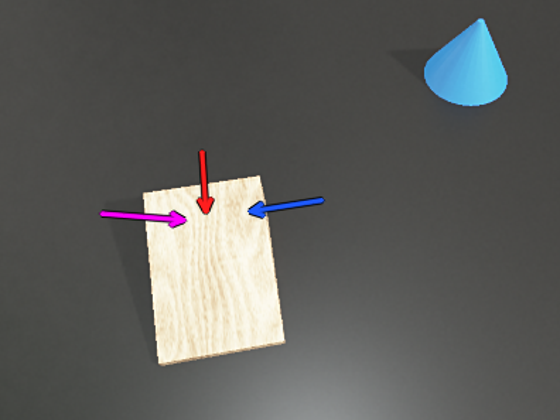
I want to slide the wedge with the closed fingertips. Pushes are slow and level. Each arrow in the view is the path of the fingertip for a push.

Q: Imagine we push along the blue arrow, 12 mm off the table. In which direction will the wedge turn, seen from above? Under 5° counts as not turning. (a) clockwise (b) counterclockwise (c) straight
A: b
